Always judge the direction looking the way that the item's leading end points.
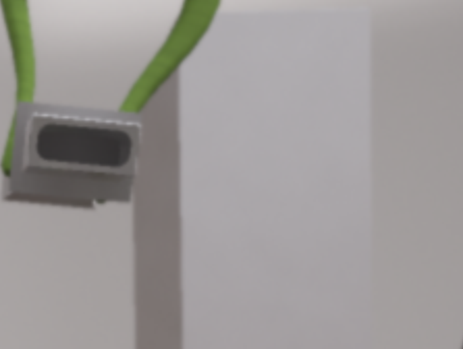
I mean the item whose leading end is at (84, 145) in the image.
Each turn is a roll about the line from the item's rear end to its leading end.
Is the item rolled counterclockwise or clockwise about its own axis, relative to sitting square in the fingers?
clockwise

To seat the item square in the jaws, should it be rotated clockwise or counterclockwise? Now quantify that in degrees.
10° counterclockwise
